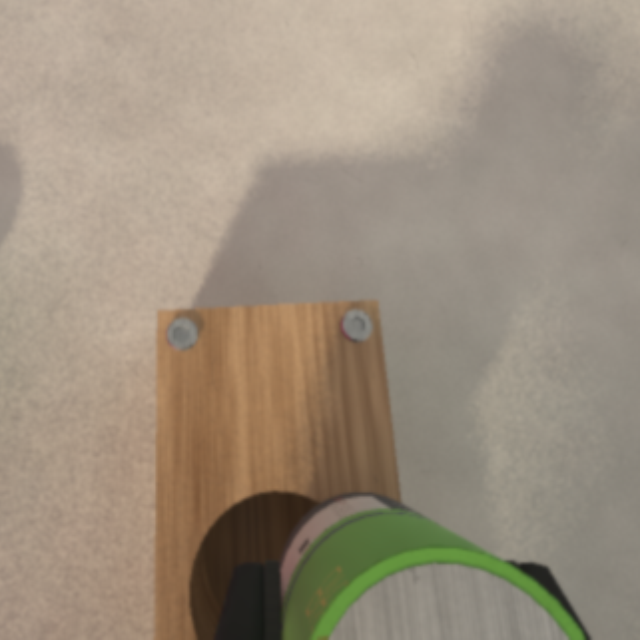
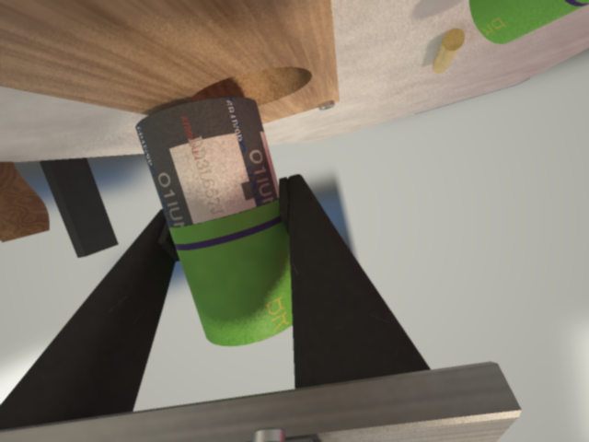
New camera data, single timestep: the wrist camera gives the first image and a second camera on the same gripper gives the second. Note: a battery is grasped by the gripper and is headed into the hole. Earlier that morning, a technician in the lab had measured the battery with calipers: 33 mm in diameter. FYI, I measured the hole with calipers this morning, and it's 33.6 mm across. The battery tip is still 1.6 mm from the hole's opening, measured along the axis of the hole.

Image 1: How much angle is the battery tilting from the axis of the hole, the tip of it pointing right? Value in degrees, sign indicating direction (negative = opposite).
0
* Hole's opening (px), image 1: [278, 590]
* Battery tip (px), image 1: [364, 590]
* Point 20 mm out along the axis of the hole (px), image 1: [282, 620]
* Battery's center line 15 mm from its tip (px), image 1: [378, 612]
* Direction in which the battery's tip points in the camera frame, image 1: [0.00, 0.37, 0.93]
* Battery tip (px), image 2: [198, 116]
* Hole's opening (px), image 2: [250, 93]
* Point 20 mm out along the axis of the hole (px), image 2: [270, 167]
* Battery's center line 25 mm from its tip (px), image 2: [224, 203]
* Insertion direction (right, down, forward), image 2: [-0.25, -0.95, -0.17]
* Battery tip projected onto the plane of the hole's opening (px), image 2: [197, 110]
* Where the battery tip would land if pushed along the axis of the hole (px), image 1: [363, 588]
